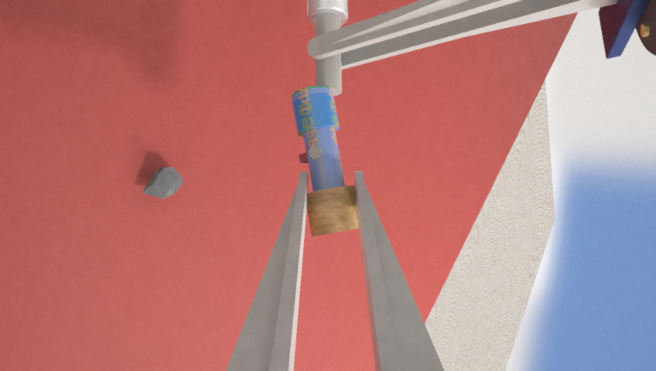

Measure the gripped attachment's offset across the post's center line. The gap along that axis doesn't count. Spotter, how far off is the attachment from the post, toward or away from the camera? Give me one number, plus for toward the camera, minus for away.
+3 mm
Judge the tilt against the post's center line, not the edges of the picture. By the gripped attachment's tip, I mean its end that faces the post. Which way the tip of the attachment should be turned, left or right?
It should be turned to the right.
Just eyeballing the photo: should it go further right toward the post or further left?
It should go further right.
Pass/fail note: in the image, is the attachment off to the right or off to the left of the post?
Off to the left
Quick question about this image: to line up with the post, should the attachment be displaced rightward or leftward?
It should be displaced rightward.
